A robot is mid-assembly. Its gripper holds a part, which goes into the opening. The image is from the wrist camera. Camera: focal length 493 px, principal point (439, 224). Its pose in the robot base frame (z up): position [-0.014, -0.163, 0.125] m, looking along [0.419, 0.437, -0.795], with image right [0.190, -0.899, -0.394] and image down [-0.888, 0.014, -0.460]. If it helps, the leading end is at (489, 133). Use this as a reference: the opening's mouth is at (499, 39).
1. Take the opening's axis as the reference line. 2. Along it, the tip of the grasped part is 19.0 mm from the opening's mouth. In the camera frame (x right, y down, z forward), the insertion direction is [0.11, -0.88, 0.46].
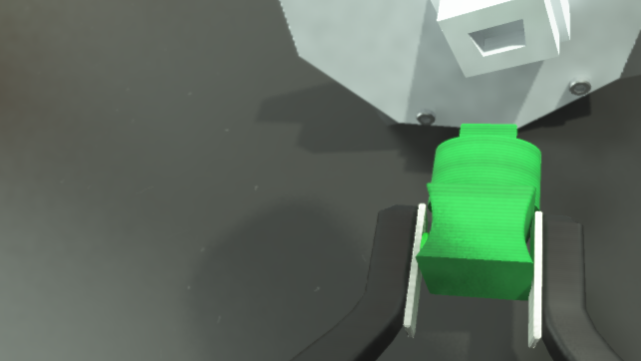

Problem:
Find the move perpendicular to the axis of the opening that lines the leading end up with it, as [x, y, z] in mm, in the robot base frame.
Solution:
[0.3, -3.5, 7.5]
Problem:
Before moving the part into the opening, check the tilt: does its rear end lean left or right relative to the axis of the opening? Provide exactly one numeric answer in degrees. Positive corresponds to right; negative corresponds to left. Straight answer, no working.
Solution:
-1
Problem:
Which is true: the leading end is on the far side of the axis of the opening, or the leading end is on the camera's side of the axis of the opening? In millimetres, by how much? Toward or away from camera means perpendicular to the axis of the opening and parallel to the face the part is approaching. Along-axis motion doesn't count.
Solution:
far side, 8.2 mm
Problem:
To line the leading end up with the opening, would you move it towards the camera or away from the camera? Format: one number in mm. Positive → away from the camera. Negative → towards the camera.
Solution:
-8.2
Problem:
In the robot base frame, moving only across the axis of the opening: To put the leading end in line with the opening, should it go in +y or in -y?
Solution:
-y
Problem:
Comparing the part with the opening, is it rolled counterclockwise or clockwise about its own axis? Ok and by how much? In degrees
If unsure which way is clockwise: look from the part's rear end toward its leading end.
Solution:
clockwise, 16°
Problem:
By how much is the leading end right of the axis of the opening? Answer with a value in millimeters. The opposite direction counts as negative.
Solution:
-0.7
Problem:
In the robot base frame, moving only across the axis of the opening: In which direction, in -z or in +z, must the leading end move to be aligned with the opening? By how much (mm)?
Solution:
+z, 7.5 mm
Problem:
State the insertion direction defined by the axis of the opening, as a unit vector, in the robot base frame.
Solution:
[1.00, 0.09, 0.00]
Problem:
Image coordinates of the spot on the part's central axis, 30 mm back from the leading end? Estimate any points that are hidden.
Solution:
(477, 262)
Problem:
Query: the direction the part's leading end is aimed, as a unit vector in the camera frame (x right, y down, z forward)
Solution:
[0.12, -0.88, 0.46]
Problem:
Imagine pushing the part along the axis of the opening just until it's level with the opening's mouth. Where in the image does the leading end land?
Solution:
(494, 67)
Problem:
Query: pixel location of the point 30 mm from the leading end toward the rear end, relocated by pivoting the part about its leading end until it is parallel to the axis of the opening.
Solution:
(479, 263)
